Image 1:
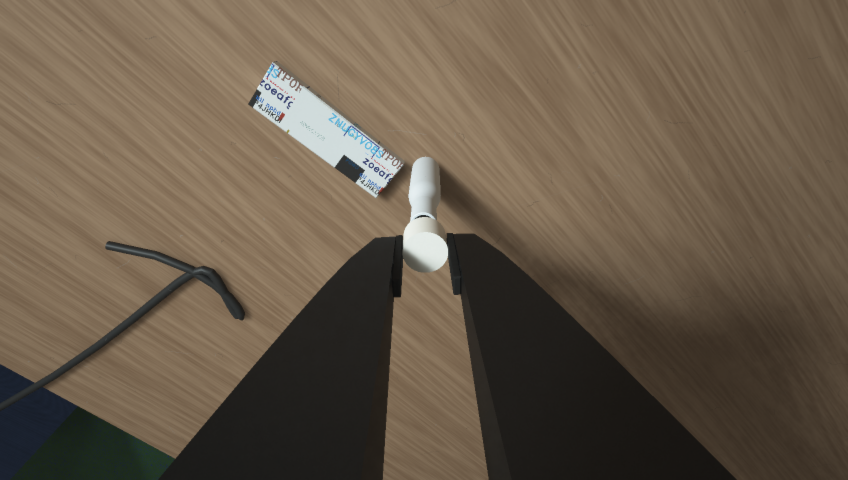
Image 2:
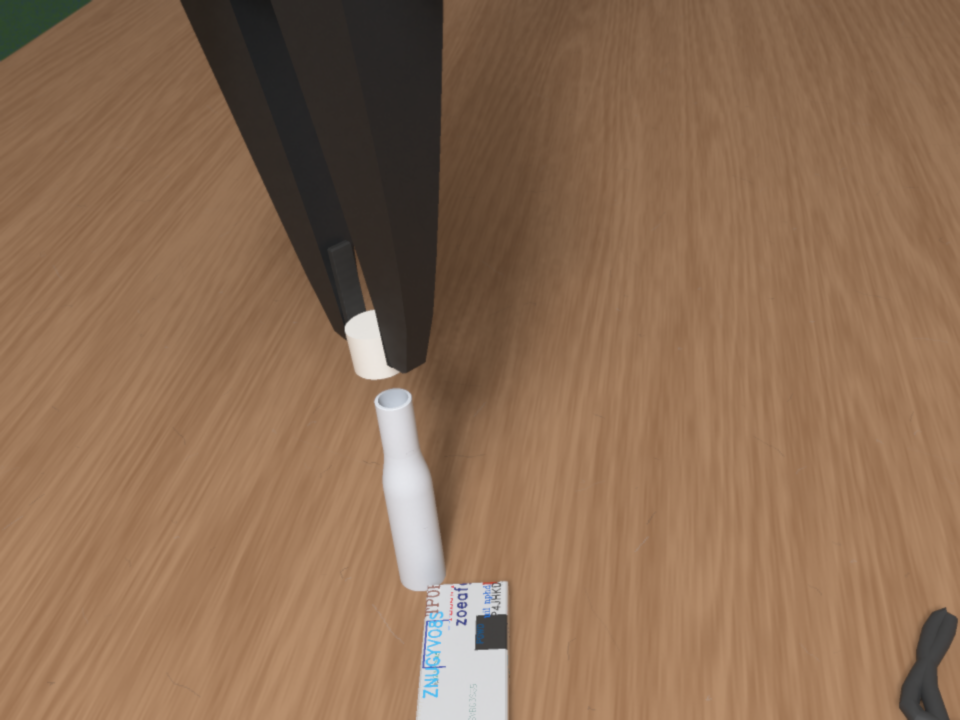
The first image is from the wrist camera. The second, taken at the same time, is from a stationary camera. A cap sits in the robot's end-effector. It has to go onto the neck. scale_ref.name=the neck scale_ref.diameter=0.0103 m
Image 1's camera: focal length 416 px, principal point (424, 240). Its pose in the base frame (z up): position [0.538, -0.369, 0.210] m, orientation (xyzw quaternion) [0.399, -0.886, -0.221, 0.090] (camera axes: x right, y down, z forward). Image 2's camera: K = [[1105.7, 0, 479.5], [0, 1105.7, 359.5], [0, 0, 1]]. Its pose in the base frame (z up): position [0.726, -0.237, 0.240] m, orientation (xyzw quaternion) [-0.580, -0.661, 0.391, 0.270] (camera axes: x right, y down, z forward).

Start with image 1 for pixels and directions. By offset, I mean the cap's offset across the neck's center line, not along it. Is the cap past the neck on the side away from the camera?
No
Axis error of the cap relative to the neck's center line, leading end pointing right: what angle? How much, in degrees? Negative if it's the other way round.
-1.9
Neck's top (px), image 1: (423, 225)
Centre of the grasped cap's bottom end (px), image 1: (424, 236)
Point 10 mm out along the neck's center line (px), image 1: (423, 237)
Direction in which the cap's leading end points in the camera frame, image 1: [-0.02, -0.44, 0.90]
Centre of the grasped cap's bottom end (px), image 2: (381, 364)
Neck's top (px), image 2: (393, 398)
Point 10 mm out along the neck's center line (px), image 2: (387, 368)
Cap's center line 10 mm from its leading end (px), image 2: (374, 333)
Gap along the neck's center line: 11.7 mm
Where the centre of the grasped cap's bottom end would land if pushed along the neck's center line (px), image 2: (388, 399)
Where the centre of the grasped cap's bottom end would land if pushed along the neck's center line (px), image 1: (425, 222)
